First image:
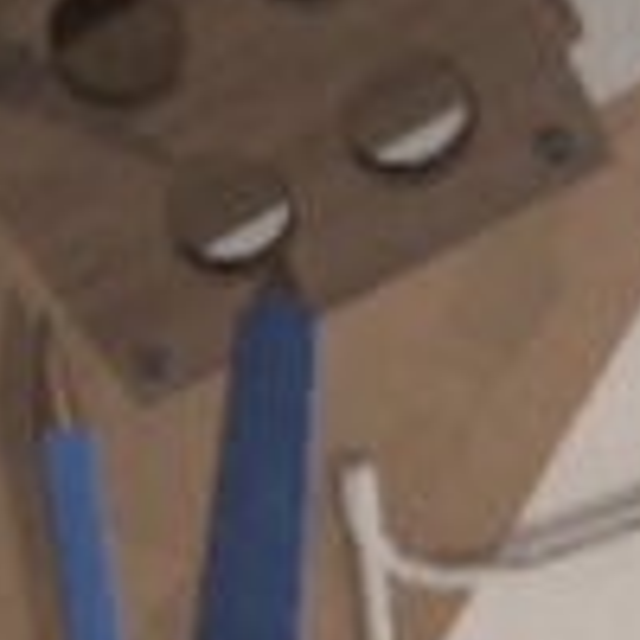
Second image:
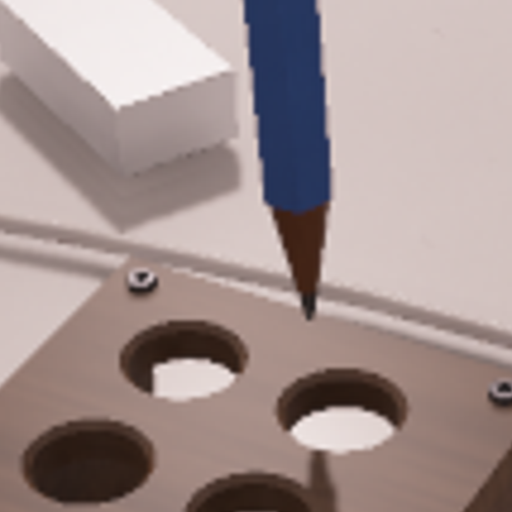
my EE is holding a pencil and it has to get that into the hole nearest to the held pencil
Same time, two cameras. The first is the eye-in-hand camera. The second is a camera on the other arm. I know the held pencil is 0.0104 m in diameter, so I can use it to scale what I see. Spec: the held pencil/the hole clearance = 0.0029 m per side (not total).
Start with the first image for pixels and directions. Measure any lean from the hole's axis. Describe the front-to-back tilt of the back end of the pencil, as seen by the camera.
Leaning toward the camera
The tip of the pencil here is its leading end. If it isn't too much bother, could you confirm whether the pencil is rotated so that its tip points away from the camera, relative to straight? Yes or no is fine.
Yes
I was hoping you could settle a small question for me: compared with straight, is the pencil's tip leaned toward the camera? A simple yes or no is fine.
No
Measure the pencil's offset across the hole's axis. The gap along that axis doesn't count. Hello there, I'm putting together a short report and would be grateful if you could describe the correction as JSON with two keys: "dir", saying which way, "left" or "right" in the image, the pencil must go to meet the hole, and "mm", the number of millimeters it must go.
{"dir": "left", "mm": 7.8}
